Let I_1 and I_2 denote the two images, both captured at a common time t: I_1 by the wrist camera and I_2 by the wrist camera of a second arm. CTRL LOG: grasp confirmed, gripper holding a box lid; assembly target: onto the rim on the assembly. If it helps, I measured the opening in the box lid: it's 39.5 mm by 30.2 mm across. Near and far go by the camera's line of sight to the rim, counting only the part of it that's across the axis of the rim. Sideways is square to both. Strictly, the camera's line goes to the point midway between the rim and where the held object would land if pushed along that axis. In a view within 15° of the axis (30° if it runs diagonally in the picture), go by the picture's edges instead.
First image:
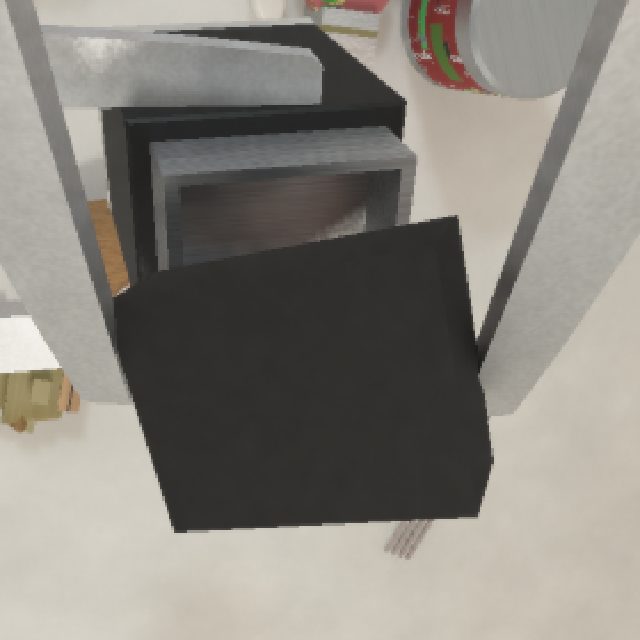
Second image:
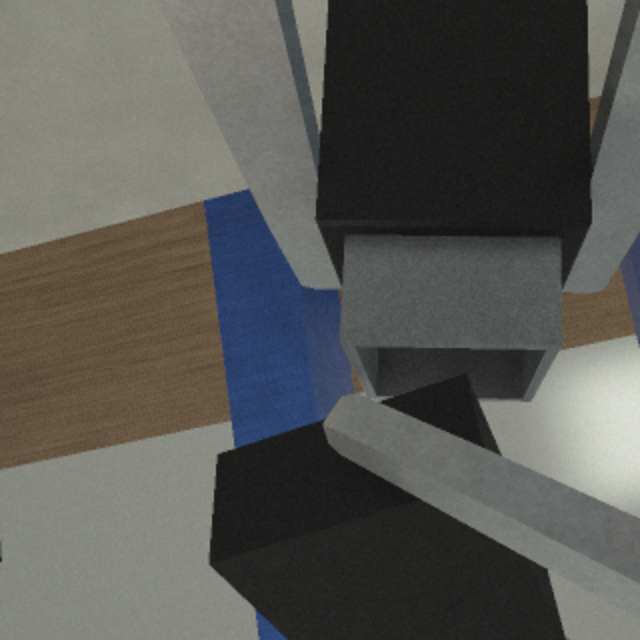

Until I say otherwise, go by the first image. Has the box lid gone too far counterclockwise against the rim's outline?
Yes
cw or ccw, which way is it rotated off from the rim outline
ccw
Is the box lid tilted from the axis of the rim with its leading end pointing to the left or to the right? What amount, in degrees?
right, 23 degrees
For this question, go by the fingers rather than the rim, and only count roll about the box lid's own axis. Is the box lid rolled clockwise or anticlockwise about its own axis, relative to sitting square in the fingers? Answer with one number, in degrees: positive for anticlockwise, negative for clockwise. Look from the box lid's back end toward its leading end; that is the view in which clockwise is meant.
15
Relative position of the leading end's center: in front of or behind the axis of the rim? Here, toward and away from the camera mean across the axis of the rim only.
behind
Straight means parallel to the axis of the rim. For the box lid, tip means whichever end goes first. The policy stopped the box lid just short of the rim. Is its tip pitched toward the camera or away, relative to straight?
Its tip is pitched away from the camera.
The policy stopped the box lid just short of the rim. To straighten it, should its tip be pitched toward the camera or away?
Its tip should be pitched toward the camera.
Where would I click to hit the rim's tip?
(290,258)
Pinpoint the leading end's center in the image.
(323,363)
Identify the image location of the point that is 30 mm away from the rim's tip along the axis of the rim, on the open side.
(348,356)
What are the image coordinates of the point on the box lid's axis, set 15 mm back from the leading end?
(291,403)
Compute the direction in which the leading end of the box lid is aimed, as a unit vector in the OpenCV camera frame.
[0.34, -0.47, 0.82]
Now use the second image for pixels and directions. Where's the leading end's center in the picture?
(396,504)
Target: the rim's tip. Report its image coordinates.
(449,376)
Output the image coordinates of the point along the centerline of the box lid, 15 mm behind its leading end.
(408,596)
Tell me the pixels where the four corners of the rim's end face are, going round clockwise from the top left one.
(339,341), (562,345), (531,401), (367,398)
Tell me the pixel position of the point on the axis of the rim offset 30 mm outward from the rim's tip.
(445,581)
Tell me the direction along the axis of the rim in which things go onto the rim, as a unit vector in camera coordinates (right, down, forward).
[0.03, -0.98, 0.21]
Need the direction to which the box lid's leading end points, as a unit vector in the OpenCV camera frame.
[-0.12, -0.70, 0.70]
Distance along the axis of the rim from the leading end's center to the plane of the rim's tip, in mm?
19 mm
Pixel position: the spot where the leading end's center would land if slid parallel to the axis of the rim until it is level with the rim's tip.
(401,375)
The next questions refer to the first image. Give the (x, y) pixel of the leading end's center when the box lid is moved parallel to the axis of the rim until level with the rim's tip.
(289,302)
